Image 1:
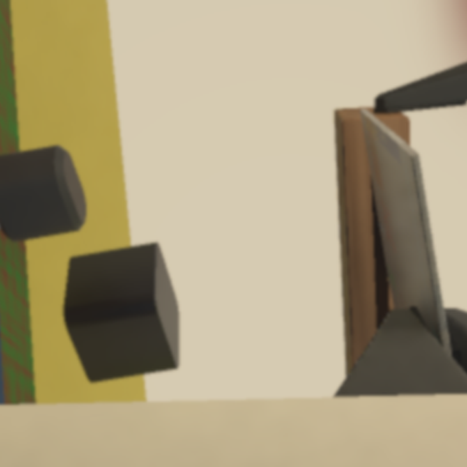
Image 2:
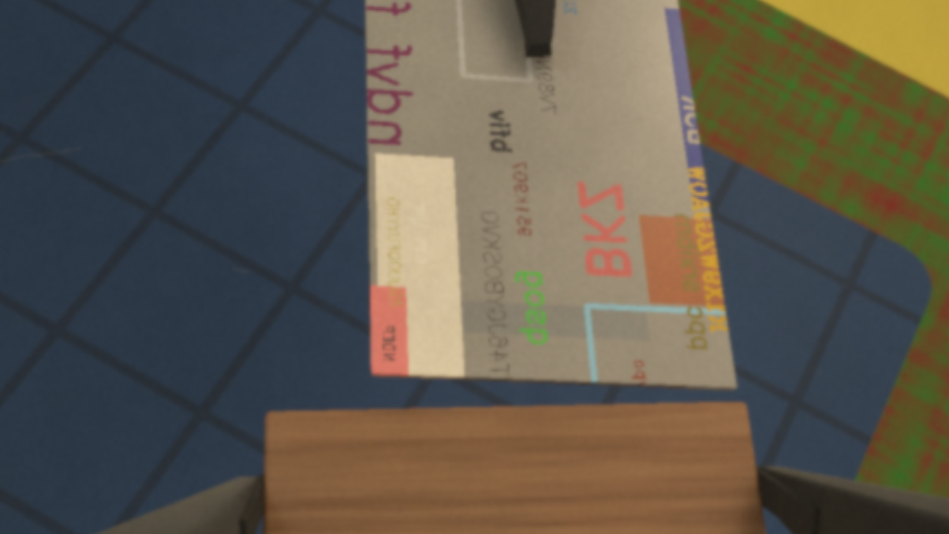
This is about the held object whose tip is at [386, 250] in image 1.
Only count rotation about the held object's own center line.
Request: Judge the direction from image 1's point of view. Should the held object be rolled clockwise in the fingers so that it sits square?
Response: Yes

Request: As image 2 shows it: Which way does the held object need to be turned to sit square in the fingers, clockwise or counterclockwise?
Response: Counterclockwise

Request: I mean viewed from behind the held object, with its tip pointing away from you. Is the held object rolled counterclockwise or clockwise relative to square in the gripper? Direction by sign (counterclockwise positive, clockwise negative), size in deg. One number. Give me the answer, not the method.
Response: 9

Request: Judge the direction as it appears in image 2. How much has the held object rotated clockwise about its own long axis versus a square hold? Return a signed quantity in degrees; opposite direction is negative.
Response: 9
